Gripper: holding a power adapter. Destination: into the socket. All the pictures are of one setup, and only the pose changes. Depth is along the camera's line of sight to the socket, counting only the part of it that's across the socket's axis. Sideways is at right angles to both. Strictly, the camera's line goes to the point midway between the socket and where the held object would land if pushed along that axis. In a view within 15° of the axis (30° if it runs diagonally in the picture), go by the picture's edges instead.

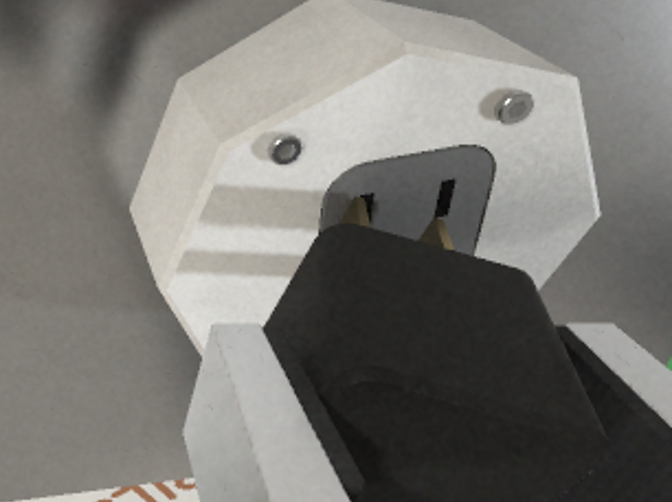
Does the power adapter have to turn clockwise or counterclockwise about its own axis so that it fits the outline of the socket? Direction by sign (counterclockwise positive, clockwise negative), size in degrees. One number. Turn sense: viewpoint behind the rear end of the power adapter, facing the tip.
21

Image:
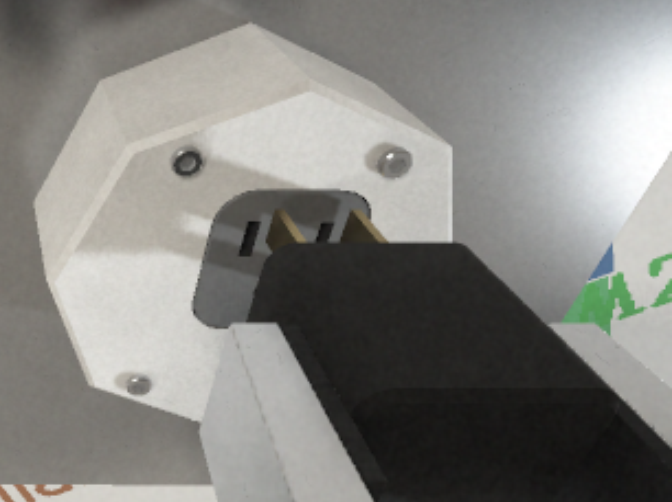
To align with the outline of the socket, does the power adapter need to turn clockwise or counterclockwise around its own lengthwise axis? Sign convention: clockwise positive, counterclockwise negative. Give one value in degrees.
1
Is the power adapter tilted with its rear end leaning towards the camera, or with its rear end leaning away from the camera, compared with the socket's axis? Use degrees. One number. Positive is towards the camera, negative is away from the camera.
0

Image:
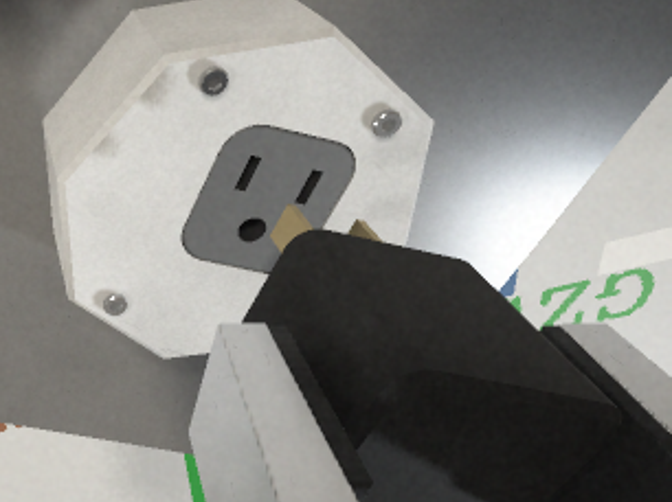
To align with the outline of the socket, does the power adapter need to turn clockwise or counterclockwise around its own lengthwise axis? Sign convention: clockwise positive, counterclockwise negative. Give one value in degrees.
0
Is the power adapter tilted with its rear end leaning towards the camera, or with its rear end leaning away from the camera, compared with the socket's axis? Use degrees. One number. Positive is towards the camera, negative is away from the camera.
0

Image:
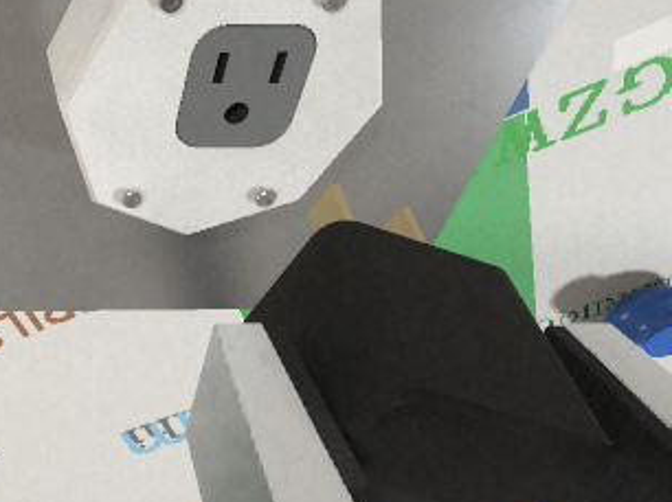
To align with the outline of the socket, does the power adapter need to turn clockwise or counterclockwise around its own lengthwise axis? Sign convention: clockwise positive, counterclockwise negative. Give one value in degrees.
-16

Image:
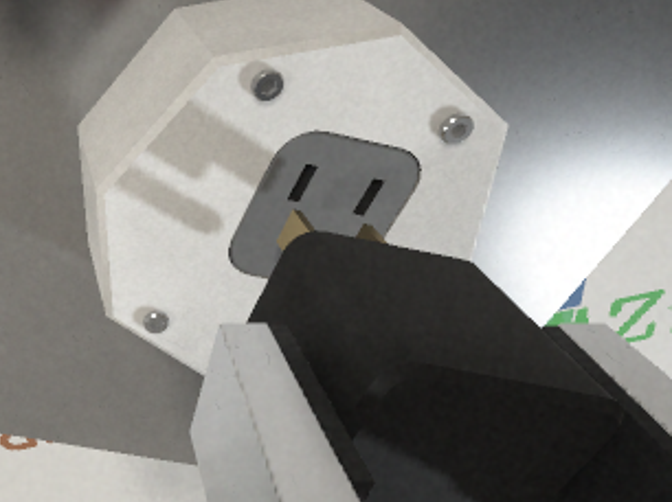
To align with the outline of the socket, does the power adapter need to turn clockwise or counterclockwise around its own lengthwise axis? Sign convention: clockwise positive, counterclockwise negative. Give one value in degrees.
1
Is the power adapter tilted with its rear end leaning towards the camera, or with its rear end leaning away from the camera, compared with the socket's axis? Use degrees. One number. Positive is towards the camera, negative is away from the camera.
2

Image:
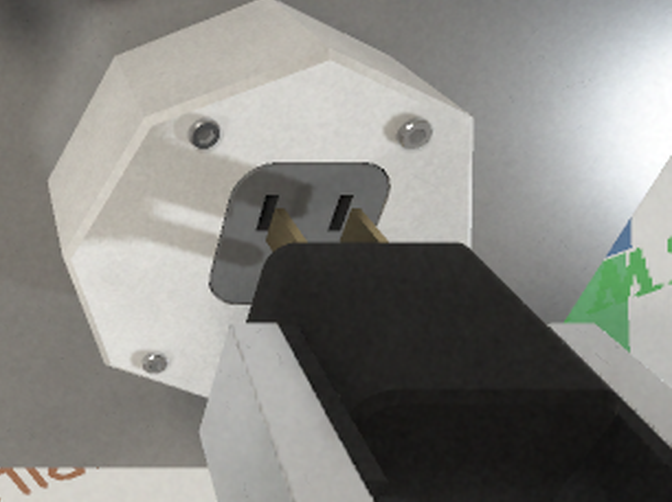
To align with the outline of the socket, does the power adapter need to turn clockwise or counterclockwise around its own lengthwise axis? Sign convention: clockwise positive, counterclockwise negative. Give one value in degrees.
0
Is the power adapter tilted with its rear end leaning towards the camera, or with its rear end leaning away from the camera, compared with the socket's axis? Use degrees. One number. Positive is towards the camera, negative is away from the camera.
0

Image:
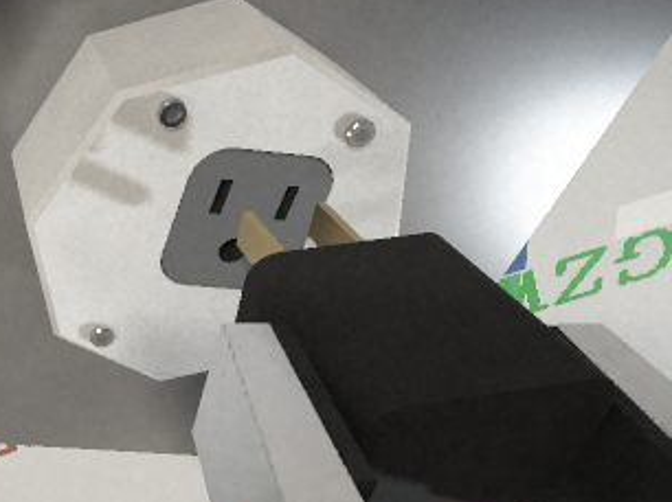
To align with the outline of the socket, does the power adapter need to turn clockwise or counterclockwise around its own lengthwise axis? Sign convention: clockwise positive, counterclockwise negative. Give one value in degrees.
11
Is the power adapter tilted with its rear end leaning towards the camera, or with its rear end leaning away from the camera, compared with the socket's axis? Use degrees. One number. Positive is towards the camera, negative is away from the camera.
-4

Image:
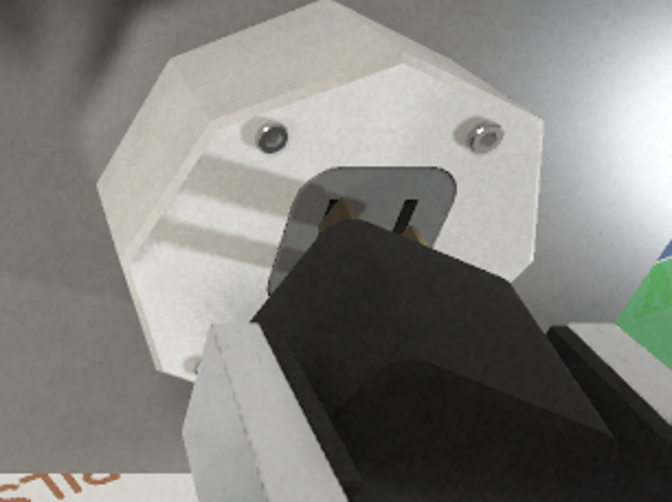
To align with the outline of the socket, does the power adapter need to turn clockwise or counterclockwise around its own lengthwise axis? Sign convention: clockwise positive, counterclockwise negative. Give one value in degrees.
-19
